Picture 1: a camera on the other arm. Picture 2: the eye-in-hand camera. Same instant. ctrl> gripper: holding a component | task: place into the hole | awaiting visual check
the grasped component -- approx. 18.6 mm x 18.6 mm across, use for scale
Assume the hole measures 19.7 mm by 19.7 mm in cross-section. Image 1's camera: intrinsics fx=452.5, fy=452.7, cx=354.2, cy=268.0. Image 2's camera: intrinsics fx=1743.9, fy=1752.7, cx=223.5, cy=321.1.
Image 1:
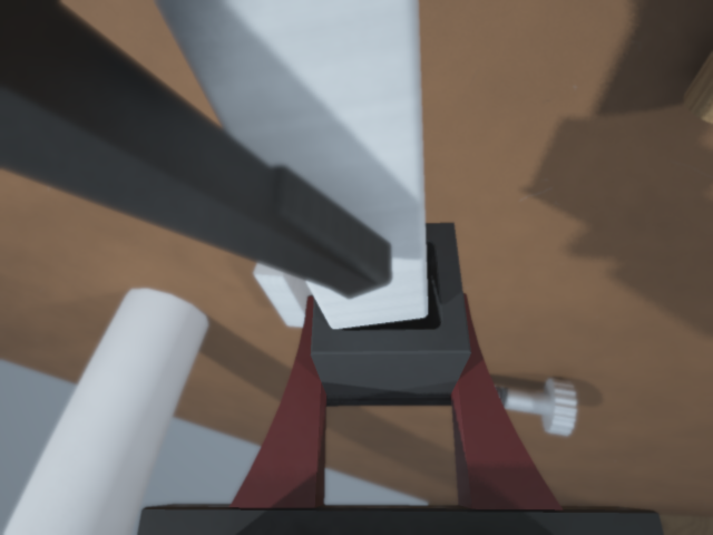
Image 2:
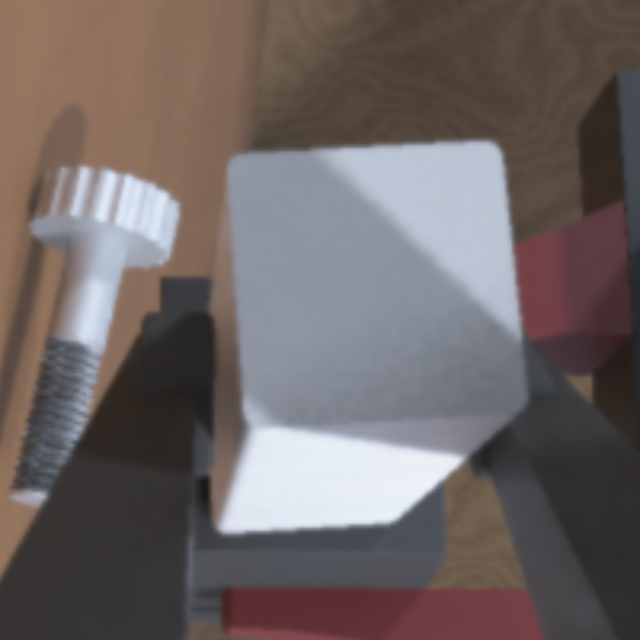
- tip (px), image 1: (374, 279)
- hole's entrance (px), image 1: (387, 282)
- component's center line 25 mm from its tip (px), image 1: (354, 201)
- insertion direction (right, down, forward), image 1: [0.05, 0.51, 0.86]
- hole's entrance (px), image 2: (300, 412)
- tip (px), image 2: (300, 435)
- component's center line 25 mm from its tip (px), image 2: (323, 388)
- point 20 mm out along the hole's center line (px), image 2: (311, 352)
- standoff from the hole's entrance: 1.3 mm
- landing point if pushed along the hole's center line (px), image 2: (299, 438)
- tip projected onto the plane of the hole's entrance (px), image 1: (374, 282)
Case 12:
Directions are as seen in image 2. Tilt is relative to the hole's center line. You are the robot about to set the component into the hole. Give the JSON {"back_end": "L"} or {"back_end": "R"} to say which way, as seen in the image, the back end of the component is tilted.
{"back_end": "R"}
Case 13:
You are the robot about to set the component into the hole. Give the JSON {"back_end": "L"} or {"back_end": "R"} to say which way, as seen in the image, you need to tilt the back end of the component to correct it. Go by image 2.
{"back_end": "L"}
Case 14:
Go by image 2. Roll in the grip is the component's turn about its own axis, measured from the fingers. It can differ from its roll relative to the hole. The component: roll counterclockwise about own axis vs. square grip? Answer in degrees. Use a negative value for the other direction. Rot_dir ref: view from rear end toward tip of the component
4.6
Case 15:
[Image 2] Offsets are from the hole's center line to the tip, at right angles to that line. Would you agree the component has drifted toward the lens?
Yes
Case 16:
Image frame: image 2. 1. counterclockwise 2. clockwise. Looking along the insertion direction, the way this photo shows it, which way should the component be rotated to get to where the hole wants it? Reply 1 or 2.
2
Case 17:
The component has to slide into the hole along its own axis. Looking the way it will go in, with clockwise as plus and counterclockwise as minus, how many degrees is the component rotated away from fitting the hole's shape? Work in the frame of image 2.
-4.7°
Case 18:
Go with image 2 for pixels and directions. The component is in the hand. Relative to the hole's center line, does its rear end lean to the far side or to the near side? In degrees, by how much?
5.4° to the near side
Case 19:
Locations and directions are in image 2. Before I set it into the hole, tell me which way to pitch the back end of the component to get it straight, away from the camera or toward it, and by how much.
Away from the camera by 5.4°
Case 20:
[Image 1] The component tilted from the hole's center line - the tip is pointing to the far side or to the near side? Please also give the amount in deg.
1.8° to the far side
